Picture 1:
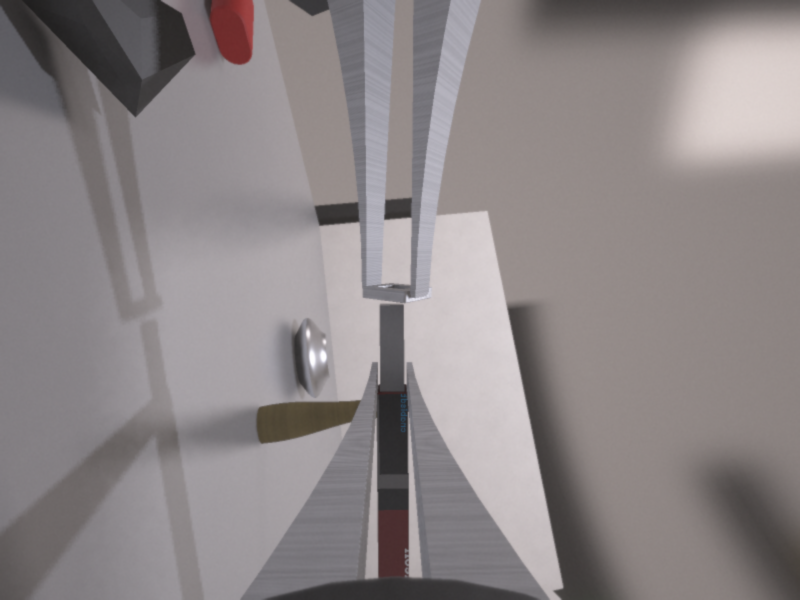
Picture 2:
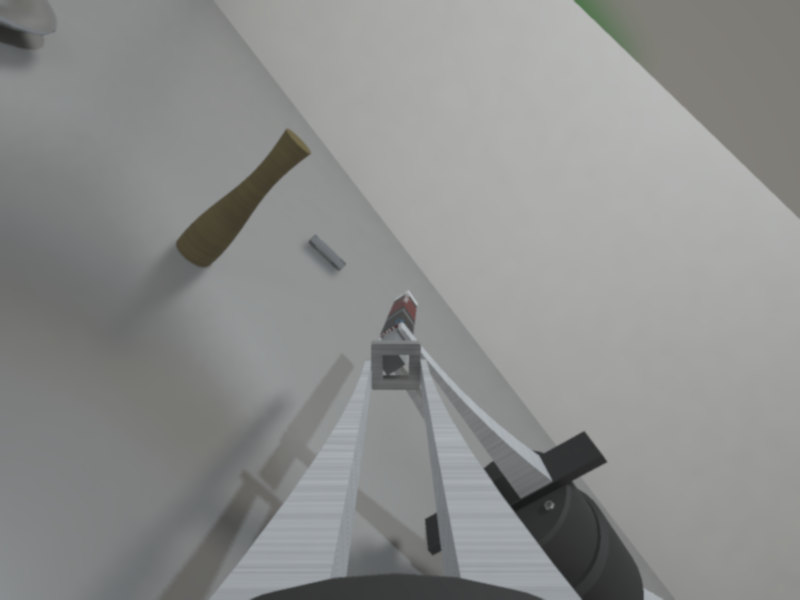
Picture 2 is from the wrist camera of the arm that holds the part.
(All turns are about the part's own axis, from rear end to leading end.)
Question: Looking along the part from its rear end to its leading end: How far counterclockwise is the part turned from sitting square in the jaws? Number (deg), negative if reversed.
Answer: 0
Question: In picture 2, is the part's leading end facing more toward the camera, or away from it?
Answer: Away
